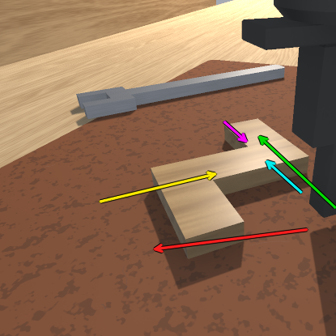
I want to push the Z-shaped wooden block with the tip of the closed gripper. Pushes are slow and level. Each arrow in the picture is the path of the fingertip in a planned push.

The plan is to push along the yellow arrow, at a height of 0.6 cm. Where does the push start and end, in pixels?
From (100, 201) to (214, 174)

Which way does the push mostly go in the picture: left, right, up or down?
right

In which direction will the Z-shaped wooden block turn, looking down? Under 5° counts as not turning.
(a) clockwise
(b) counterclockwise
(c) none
c
